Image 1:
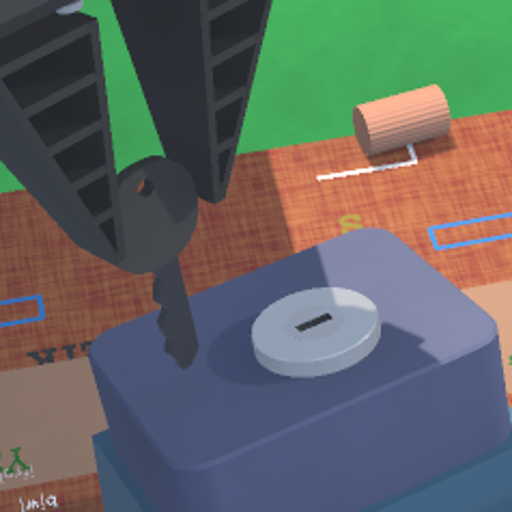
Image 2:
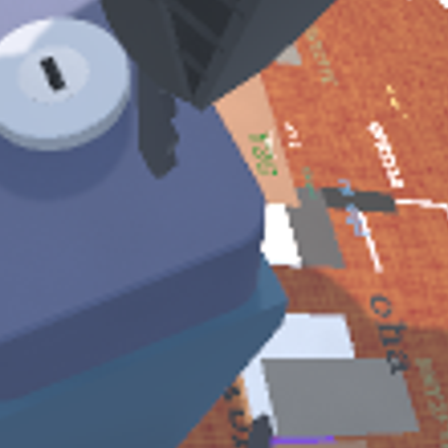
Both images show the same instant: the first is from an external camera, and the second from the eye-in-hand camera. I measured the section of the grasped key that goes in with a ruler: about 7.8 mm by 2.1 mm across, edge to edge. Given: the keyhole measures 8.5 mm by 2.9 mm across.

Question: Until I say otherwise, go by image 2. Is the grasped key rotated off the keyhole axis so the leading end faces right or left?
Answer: Left

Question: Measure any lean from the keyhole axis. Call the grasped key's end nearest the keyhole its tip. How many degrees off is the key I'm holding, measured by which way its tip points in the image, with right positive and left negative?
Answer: -2°

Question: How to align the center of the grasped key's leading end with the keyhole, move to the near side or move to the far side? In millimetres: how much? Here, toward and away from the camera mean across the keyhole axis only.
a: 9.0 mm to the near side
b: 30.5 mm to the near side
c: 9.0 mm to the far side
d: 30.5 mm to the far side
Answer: d

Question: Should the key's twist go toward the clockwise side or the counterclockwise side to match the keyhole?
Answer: clockwise

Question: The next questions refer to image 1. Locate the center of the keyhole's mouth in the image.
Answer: (314, 322)

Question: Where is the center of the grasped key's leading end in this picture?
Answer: (184, 365)

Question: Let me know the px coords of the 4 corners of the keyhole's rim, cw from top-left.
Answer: (294, 326), (327, 312), (333, 318), (300, 332)

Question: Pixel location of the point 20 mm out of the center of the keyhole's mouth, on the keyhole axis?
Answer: (298, 247)

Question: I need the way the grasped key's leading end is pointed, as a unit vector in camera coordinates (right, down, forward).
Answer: [0.14, 0.83, 0.54]

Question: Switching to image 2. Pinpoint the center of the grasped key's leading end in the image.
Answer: (159, 171)

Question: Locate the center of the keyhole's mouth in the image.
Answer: (52, 74)

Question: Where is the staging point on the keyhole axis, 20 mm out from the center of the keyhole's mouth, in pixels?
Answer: (38, 4)

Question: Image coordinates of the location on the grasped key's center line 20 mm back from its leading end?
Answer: (158, 99)

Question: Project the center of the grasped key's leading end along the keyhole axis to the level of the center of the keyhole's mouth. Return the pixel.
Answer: (160, 197)

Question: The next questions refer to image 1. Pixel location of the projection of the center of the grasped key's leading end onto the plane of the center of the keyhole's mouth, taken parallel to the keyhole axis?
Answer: (192, 396)
